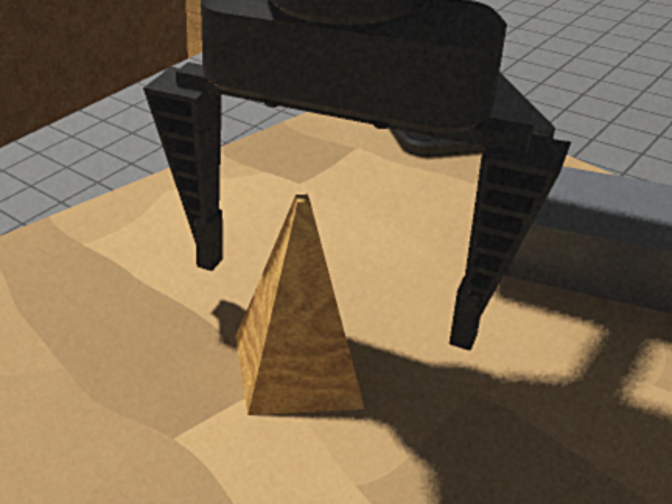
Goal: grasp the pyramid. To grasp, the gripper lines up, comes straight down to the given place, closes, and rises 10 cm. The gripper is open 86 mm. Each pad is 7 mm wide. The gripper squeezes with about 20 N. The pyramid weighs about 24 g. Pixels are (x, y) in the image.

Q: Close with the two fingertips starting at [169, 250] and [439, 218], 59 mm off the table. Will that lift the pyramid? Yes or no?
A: Yes
